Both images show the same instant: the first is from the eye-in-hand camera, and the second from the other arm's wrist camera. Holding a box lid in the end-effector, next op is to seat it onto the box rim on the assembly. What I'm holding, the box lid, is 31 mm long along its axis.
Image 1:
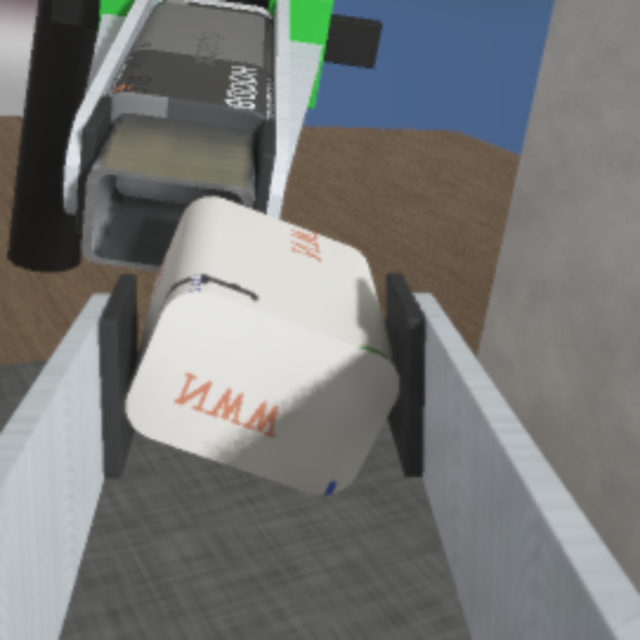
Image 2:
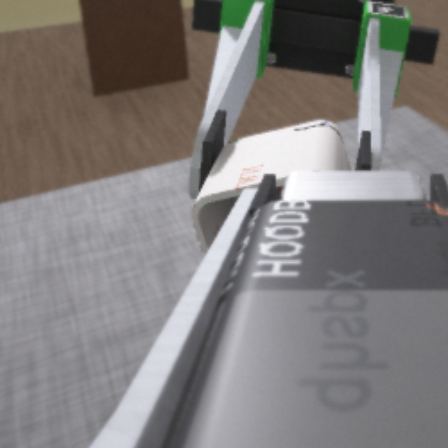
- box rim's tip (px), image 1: (166, 225)
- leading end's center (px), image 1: (260, 281)
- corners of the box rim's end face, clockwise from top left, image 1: (88, 165), (255, 189), (240, 283), (80, 260)
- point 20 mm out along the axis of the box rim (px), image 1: (149, 295)
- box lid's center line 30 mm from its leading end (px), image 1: (262, 394)
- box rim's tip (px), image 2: (353, 213)
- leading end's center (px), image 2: (273, 232)
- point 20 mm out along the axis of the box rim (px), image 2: (353, 178)
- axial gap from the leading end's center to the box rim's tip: 3.7 mm
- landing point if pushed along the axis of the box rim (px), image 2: (271, 240)
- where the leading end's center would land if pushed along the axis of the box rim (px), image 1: (261, 268)
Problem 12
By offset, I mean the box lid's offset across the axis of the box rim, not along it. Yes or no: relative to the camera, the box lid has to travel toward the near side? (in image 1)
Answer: Yes
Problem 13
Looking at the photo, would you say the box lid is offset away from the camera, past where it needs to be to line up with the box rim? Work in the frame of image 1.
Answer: Yes
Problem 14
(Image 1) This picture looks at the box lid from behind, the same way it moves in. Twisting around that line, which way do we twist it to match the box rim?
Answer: Counterclockwise.
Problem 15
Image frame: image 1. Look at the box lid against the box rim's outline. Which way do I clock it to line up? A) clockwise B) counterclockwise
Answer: B
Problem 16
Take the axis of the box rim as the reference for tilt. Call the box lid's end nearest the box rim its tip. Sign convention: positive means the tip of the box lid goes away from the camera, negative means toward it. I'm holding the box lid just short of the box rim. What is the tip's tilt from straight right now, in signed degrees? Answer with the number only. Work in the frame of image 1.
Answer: 4.7
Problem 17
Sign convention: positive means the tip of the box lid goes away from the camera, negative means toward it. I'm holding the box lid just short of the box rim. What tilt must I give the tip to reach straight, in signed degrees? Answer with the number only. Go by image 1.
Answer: -4.7
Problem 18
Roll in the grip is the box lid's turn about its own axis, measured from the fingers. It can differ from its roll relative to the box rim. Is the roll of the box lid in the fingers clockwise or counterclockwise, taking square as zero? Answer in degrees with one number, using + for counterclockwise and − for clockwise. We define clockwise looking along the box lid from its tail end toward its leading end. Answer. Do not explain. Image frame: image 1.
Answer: -22.6
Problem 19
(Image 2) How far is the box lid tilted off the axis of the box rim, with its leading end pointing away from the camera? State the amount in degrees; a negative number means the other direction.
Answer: 4.6
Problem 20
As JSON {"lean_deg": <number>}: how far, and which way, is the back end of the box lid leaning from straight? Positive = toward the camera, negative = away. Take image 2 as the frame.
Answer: {"lean_deg": 4.6}
